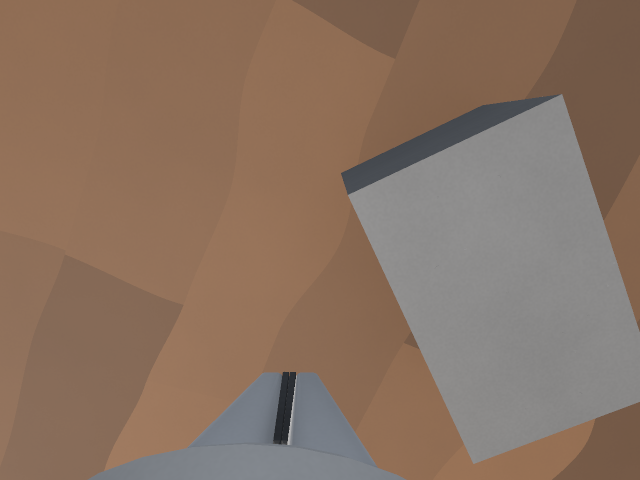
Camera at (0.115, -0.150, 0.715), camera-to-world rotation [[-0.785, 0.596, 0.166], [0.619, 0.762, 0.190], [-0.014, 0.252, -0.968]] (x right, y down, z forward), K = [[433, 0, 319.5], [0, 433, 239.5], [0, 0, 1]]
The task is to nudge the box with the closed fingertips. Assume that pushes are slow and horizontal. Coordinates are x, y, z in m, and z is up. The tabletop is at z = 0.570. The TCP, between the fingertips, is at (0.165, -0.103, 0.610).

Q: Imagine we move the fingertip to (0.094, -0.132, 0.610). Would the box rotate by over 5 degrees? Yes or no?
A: Yes

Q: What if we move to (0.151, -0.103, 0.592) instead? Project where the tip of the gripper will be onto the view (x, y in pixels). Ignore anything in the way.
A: (331, 323)

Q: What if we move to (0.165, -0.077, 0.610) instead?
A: (346, 445)
